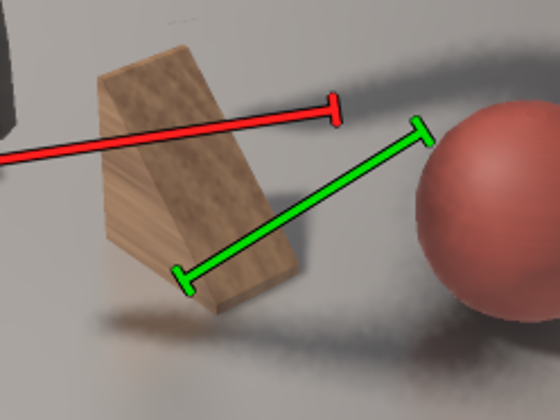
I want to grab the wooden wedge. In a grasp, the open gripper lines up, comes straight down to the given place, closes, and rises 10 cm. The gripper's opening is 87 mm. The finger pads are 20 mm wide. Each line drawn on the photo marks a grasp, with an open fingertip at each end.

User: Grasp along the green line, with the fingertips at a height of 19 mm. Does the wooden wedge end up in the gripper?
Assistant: No.
